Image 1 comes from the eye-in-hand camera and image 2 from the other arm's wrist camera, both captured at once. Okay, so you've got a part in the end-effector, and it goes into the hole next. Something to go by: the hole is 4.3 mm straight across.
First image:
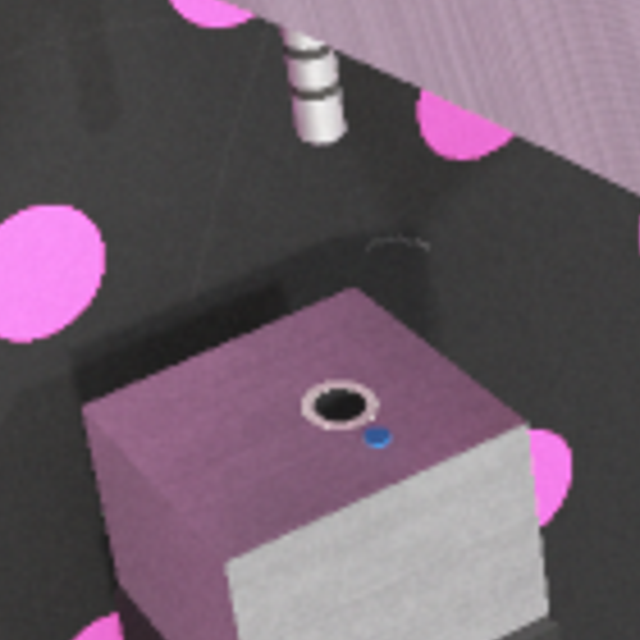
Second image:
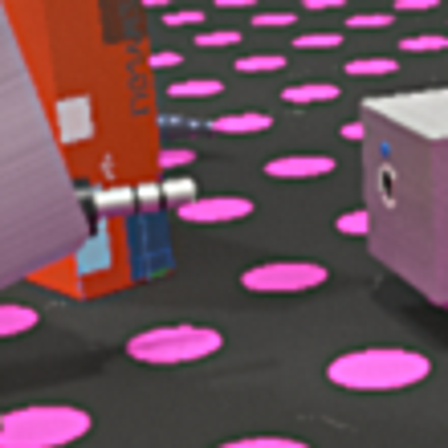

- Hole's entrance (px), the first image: (339, 405)
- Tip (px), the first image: (321, 135)
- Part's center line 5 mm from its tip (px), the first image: (313, 79)
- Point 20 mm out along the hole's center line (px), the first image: (308, 202)
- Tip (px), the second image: (194, 191)
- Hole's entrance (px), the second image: (388, 185)
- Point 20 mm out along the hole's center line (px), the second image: (250, 205)
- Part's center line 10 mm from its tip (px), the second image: (121, 202)
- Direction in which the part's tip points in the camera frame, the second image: [0.95, -0.19, 0.26]
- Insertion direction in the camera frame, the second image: [0.95, -0.19, 0.26]
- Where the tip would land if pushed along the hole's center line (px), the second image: (386, 164)
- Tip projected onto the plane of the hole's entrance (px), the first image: (364, 424)

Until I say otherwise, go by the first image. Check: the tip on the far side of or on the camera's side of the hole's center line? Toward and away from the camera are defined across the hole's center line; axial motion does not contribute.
Camera's side

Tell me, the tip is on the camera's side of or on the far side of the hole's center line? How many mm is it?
2.4 mm to the camera's side

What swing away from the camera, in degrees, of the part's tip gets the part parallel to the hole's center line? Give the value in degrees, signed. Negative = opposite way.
0

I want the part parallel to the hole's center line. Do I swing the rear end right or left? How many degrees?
0 deg
